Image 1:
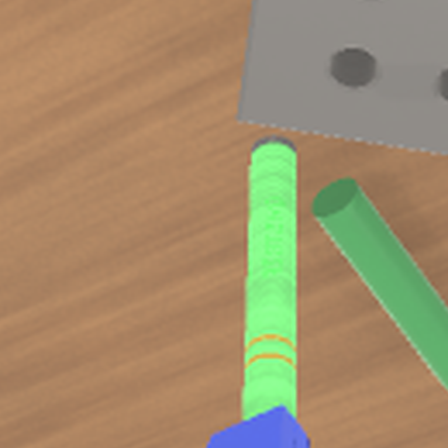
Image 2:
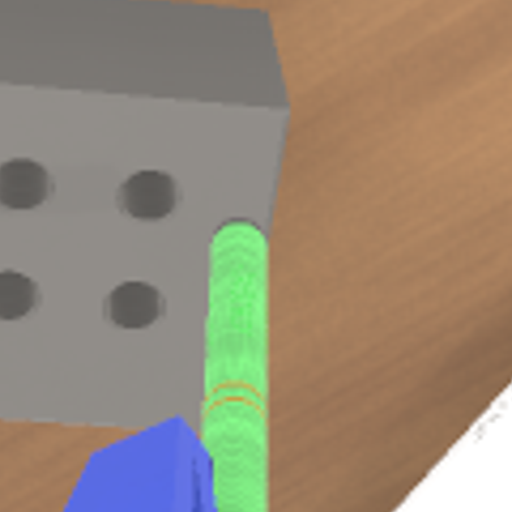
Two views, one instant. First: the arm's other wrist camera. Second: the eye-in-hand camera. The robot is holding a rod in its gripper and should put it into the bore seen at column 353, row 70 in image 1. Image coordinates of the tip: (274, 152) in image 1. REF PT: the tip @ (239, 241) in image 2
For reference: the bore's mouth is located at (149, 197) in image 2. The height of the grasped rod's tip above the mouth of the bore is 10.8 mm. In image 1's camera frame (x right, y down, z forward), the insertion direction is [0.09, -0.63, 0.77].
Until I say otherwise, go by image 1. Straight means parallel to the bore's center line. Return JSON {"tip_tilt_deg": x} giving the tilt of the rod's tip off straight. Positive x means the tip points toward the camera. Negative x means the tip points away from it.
{"tip_tilt_deg": 2}
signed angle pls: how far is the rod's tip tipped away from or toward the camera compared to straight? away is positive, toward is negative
-2°
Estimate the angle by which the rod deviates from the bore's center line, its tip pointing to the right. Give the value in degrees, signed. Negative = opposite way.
-6
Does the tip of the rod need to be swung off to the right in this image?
Yes.
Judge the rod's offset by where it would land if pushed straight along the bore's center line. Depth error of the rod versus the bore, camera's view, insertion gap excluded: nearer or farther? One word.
farther
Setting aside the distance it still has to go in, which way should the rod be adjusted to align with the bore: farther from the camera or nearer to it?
Nearer
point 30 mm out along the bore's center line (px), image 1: (326, 286)
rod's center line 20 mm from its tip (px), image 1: (271, 312)
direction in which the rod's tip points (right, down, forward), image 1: [-0.01, -0.67, 0.75]
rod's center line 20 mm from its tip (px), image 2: (235, 374)
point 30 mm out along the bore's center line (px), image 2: (169, 403)
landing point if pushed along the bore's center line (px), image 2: (228, 175)
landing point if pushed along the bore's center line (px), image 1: (286, 81)
